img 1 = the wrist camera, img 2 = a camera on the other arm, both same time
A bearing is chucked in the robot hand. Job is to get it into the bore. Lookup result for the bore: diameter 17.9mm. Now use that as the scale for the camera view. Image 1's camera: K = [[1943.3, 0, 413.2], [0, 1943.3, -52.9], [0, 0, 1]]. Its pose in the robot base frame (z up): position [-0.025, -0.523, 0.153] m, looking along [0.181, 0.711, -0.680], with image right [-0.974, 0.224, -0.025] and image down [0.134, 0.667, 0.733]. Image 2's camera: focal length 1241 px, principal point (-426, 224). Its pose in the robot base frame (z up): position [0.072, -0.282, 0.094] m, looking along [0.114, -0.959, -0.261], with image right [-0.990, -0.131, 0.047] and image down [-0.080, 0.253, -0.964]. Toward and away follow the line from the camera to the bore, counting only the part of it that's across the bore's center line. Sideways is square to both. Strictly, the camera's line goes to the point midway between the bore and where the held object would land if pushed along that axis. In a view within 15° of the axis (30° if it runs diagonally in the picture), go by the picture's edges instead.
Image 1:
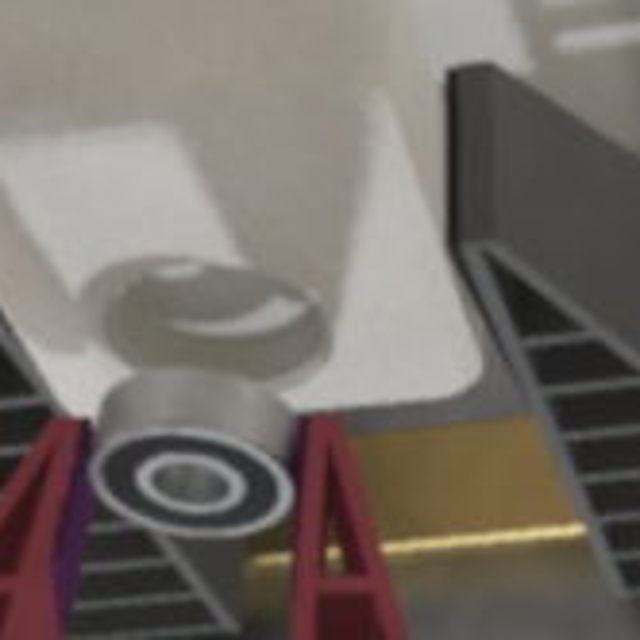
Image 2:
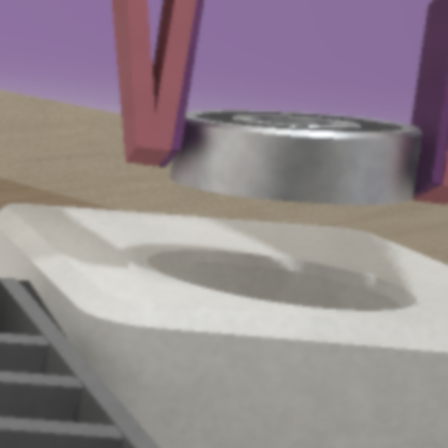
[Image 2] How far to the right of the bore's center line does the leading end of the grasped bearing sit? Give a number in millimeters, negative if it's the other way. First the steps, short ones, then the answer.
Leading end at (286, 186), bore at (275, 277)
Gap along the axis ≈ 7.9 mm
Pushed straight in, it lands at (269, 280)
Its miss has a component of 5.8 px to the left
Scale that way ≈ 13.88 px/mm
Offset = 5.8 / 13.88 = 0.4 mm
=> -0.4

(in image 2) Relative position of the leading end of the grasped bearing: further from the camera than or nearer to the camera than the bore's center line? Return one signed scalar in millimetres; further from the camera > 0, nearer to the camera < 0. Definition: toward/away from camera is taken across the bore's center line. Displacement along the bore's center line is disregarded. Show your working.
Image 2: leading end at (286, 186), bore at (275, 277)
Image 1: leading end at (200, 426), bore at (218, 334)
Let g be the gap along the axis, d the offset away from image 2's camera, and s the offset to the right in image 2
s ≈ -0.4 mm
In image 2 it looks 7.4 mm out along the axis: 0.98 g + 0.19 d = 7.4
In image 1 it looks 7.6 mm out along the axis: 0.83 g - 0.56 d + 0.02 s = 7.6
Solving: g = 7.9 mm, d = -1.9 mm
=> -1.9
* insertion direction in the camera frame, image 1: [0.04, -0.70, 0.72]
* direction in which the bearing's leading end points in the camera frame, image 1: [0.08, -0.69, 0.72]
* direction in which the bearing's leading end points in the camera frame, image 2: [-0.02, 0.98, 0.19]
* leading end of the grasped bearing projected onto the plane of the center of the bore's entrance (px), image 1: (211, 345)
